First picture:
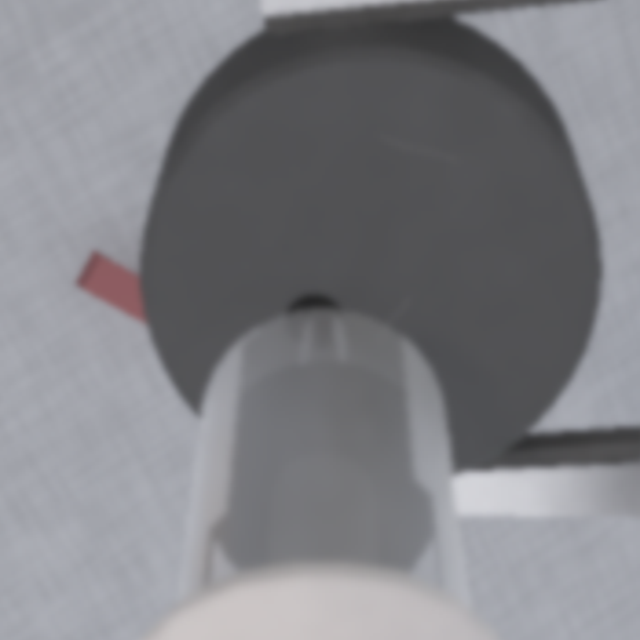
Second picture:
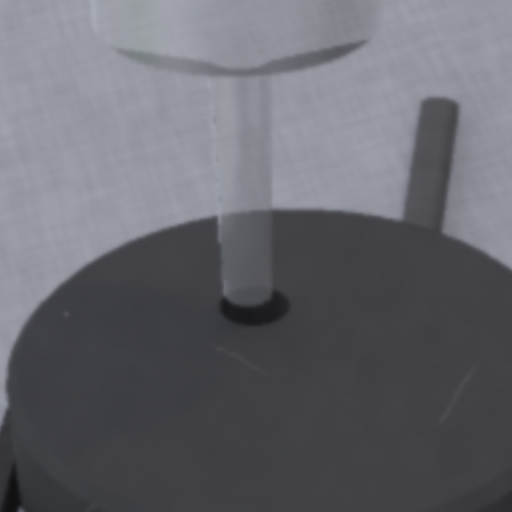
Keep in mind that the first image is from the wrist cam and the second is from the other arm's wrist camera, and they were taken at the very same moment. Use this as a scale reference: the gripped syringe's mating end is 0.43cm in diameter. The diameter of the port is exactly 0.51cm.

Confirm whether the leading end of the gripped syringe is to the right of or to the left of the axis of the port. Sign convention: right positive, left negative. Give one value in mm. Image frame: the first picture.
0.8
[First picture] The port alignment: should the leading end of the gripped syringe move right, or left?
left
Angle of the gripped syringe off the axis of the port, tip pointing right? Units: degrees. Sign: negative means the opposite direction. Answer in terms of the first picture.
-0.7
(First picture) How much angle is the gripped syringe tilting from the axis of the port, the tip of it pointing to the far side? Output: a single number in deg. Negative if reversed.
0.1
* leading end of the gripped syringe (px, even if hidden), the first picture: [323, 331]
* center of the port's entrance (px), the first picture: [314, 321]
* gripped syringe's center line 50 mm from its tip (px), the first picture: [323, 585]
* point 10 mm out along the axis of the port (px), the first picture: [312, 361]
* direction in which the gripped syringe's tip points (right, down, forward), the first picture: [-0.01, -0.46, 0.89]
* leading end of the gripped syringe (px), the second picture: [248, 292]
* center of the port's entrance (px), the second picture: [254, 305]
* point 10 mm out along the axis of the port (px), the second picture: [251, 184]
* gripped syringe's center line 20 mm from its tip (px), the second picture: [239, 32]
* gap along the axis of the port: 1.7 mm
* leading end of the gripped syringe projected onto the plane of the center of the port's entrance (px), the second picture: [248, 311]
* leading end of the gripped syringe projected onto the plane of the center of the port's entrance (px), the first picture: [324, 325]
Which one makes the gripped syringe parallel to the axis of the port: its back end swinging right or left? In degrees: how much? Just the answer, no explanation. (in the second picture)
0.0°
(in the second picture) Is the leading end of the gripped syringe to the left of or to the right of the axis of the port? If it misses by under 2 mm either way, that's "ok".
ok
